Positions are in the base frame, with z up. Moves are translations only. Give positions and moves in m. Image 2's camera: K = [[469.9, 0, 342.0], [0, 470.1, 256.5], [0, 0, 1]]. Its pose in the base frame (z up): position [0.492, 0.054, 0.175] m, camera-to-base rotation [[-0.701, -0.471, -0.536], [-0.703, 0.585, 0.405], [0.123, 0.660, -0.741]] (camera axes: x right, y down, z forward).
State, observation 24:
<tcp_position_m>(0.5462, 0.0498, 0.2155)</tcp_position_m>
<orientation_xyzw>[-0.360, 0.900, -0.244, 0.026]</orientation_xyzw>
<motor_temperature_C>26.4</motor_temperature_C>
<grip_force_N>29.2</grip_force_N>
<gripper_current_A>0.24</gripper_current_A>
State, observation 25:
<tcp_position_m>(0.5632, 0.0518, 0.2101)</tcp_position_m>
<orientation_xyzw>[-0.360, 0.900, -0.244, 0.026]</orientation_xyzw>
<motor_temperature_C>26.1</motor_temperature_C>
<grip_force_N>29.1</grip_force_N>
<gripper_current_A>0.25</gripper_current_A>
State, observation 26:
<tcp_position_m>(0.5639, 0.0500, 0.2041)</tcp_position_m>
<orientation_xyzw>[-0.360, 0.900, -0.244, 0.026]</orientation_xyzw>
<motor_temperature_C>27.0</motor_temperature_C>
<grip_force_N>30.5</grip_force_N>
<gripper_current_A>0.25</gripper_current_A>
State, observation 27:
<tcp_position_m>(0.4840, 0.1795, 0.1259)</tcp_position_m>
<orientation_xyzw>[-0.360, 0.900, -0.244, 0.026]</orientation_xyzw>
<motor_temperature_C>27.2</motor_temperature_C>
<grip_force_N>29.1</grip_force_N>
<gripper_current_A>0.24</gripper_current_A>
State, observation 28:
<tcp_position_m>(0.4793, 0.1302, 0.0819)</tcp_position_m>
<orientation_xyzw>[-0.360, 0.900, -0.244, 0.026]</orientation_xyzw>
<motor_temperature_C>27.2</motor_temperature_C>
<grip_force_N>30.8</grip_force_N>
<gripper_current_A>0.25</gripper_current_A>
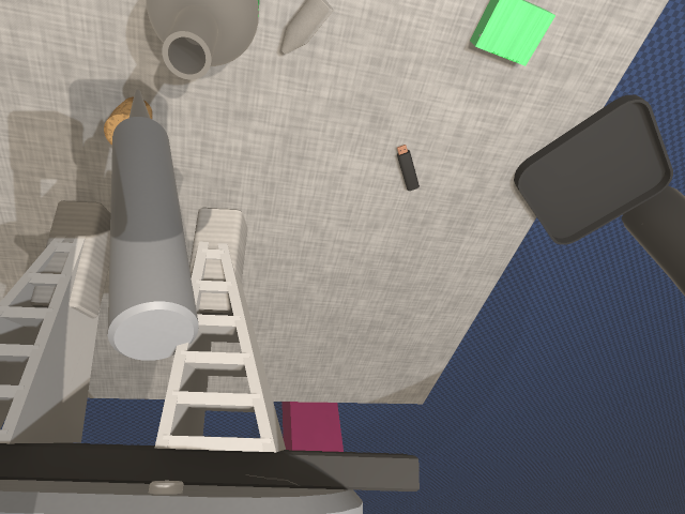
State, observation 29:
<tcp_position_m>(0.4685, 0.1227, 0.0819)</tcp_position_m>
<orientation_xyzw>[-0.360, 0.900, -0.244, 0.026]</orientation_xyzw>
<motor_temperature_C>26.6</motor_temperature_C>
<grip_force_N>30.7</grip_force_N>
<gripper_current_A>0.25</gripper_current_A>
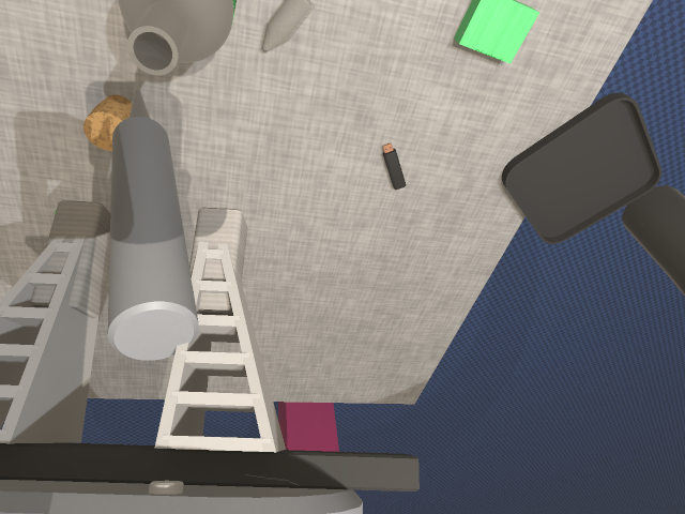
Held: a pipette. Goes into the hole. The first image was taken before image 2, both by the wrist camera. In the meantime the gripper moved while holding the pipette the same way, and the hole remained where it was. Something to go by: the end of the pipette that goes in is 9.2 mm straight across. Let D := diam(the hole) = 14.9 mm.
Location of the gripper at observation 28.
(0.4793, 0.1302, 0.0819)
